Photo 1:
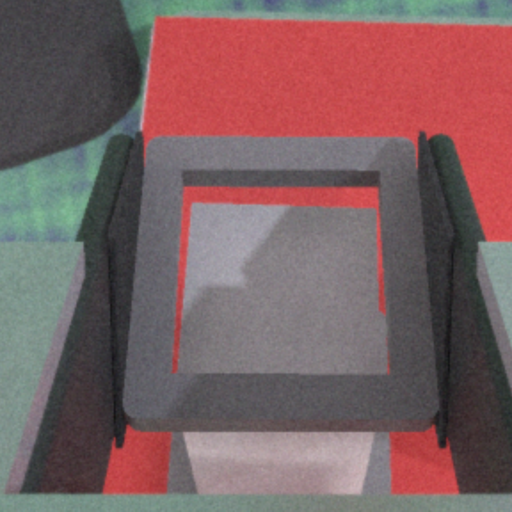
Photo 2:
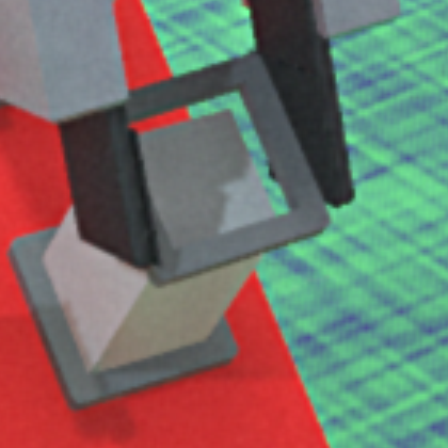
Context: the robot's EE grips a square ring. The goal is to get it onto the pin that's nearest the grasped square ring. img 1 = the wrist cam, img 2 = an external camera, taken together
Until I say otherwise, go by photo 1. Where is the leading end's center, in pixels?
[280, 281]

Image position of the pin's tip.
[281, 298]

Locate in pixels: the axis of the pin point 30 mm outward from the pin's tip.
[280, 181]

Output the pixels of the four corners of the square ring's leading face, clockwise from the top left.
[149, 153], [411, 154], [436, 433], [125, 432]

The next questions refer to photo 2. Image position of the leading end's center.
[202, 173]

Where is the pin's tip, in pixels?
[194, 185]

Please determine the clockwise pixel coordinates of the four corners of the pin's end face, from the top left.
[107, 141], [230, 108], [281, 228], [158, 264]

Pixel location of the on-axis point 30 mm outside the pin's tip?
[243, 106]

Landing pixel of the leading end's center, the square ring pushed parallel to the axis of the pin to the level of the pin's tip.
[195, 185]

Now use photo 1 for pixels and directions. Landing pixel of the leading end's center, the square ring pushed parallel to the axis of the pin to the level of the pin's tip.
[280, 297]

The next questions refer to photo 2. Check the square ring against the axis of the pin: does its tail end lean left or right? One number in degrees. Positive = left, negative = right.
-1

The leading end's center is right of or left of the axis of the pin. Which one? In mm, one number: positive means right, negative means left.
0.1

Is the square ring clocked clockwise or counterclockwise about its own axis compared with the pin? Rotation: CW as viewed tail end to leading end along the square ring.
counterclockwise

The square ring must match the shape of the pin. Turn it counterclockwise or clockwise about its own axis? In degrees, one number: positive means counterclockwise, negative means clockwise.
-2

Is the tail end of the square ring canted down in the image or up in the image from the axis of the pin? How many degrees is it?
down, 3 deg

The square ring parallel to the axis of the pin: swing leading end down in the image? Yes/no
yes
